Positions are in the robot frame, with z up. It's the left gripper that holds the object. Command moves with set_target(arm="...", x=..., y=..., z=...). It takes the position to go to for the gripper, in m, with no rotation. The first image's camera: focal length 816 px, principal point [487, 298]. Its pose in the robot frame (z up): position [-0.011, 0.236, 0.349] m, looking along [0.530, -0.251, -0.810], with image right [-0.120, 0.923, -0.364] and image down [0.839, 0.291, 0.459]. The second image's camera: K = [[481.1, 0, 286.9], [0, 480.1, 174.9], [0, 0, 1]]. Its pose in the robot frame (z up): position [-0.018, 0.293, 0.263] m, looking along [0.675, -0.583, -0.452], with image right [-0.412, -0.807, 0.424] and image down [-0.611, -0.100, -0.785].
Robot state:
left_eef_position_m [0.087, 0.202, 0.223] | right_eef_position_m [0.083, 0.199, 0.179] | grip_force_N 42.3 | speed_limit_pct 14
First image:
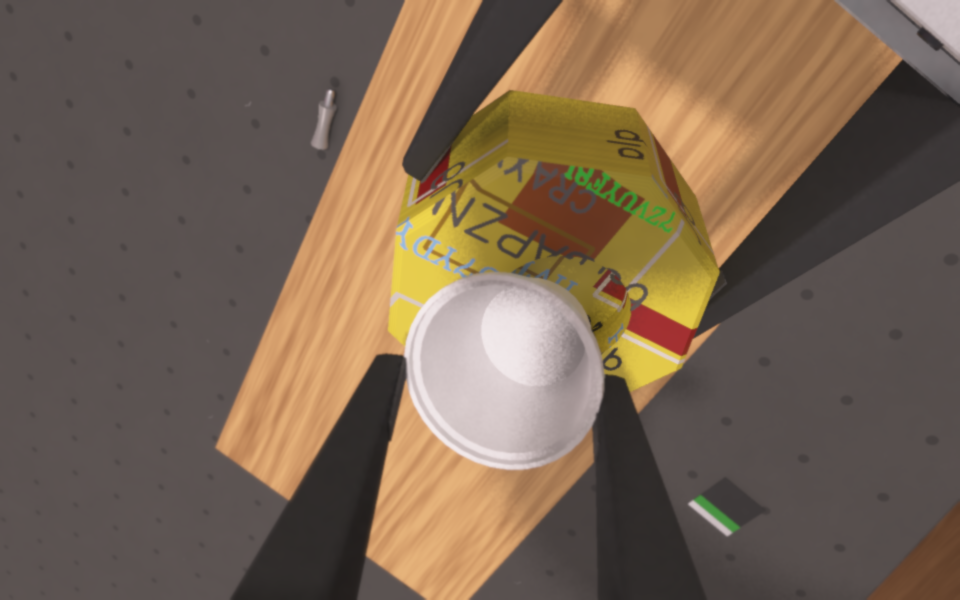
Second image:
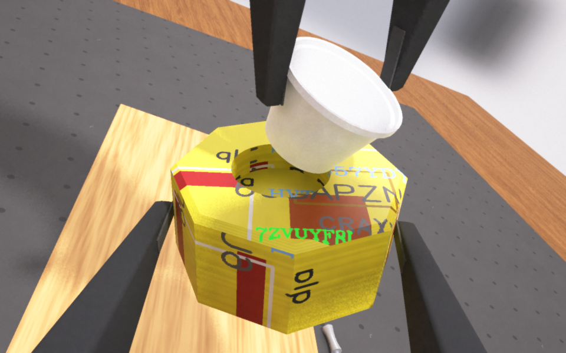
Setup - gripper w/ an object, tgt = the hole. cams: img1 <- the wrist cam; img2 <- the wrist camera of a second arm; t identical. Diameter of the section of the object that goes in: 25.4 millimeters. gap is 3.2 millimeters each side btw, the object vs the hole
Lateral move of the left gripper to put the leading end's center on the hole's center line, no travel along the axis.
set_target(arm="left", x=0.087, y=0.208, z=0.221)
